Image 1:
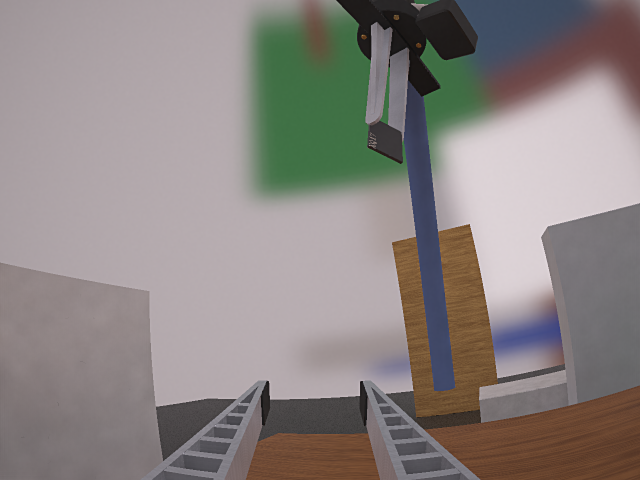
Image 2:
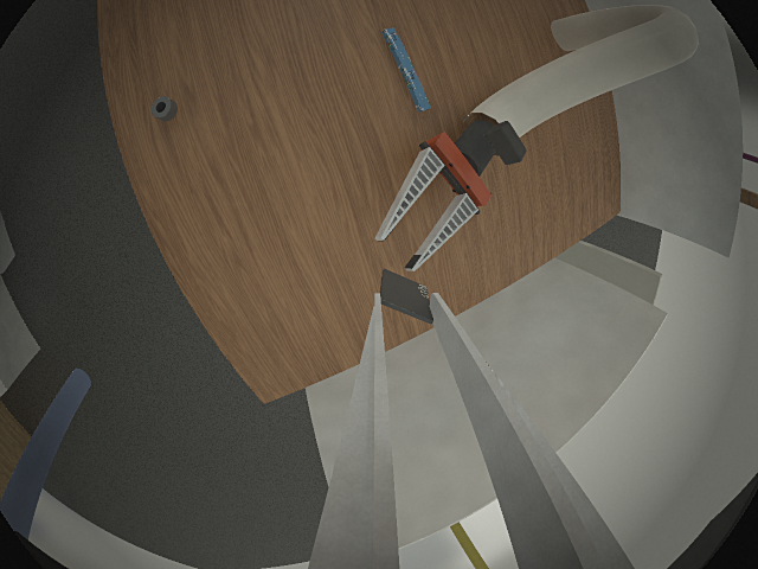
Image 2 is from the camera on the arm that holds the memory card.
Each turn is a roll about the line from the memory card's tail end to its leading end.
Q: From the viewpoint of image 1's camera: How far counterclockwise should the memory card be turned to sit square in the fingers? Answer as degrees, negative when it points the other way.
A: -23

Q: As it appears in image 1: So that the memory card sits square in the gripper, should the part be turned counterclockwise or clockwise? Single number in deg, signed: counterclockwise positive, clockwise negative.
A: -23

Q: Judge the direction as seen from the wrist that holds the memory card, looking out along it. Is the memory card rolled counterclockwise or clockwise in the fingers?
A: clockwise

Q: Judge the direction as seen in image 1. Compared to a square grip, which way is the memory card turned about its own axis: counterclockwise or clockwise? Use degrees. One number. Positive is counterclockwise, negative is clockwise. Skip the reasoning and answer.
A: 23

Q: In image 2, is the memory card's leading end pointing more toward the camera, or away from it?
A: away

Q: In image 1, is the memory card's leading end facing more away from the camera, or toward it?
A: toward
